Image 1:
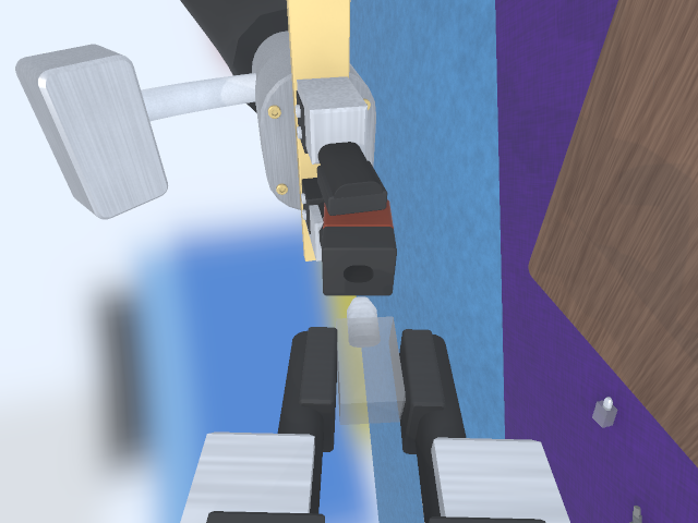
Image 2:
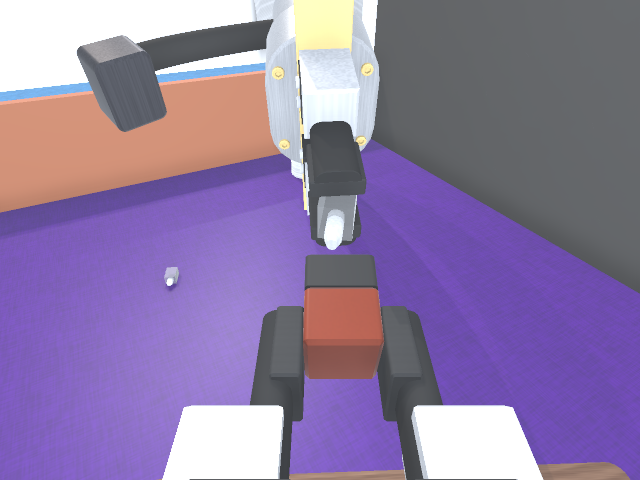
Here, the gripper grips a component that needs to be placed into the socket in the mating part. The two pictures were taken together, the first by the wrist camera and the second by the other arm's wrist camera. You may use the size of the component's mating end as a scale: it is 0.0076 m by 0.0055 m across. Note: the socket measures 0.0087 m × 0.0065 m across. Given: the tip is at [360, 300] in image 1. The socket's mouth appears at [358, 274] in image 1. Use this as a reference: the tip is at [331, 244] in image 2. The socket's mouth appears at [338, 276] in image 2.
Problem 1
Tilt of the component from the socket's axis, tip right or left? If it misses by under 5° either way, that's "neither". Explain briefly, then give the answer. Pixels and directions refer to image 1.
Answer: Tip at [360, 300]
20 mm back along its center line: [367, 371]
If it were straight, that would be at [363, 365]
The difference has a component of 3.9 px right
At about 4.46 px/mm, that's 3.9 / 4.46 = 0.9 mm
Its back end leans asin(0.9 / 20) = 3° that way, so its tip points left
=> neither
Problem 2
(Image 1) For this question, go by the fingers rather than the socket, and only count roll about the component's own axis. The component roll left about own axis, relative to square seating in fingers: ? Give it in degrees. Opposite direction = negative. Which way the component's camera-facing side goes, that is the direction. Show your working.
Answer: Across its tip, its midline runs from [352, 300] to [368, 300]
Square in the fingers, that would run from [352, 300] to [368, 300]
So it's rolled about 0°
=> 0
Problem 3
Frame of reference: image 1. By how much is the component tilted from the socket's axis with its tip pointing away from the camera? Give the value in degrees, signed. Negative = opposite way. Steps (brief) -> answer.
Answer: If it were straight, the component would be seen about 46° from end-on
It's seen about 54° from end-on
Its back end leans 54 - 46 = 8° farther from the camera, so its tip points closer to the camera
=> -8
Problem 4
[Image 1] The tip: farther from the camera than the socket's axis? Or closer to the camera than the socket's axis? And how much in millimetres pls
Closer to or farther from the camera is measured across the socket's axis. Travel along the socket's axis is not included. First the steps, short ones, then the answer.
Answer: Image 1: tip at [360, 300], socket at [358, 274]
Image 2: tip at [331, 244], socket at [338, 276]
Let g be the gap along the axis, d the offset away from image 1's camera, and s the offset to the right in image 1
s ≈ 0.2 mm
In image 1 it looks 6.8 mm out along the axis: 0.67 g + 0.74 d = 6.8
In image 2 it looks -1.7 mm across the axis (right is positive): 0.99 d - 0.12 s = -1.7
Solving: g = 12.0 mm, d = -1.7 mm
=> 1.7 mm closer
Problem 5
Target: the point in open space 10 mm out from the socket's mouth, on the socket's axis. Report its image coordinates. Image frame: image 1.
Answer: [359, 299]
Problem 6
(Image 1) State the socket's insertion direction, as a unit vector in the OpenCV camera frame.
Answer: [-0.01, -0.65, 0.76]
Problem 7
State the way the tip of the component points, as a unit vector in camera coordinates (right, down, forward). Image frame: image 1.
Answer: [-0.06, -0.75, 0.66]
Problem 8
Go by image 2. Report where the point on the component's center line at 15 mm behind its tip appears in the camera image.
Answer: [337, 212]
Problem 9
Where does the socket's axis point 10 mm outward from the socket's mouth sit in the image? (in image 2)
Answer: [337, 249]
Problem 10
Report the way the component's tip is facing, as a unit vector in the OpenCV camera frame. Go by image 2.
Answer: [-0.14, 0.70, -0.70]
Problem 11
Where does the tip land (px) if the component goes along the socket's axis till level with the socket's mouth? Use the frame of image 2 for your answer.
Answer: [332, 277]
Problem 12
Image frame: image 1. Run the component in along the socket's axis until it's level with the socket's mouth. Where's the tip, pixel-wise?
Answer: [359, 269]
